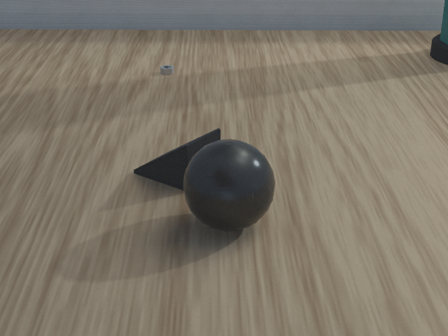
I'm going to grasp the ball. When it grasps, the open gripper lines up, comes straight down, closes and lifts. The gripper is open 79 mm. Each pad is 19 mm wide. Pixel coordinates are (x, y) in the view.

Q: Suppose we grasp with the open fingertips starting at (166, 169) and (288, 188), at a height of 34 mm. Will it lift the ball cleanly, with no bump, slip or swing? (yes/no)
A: yes
